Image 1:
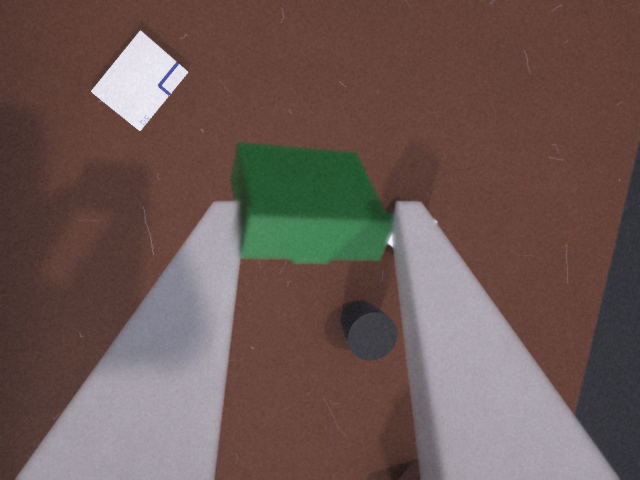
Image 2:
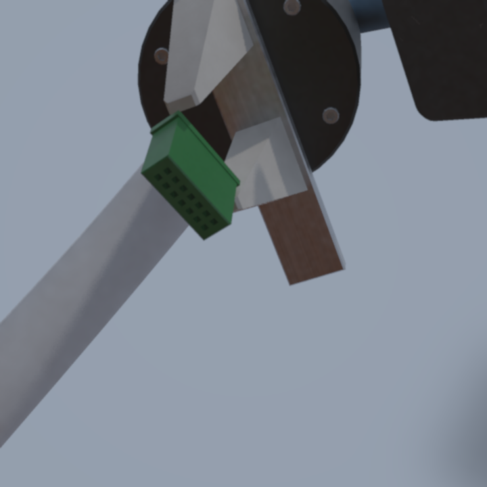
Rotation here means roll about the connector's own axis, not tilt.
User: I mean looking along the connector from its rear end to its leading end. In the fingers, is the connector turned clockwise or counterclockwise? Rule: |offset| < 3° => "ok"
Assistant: clockwise
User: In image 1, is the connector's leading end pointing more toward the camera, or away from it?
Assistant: away
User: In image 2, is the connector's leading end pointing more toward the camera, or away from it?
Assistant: toward
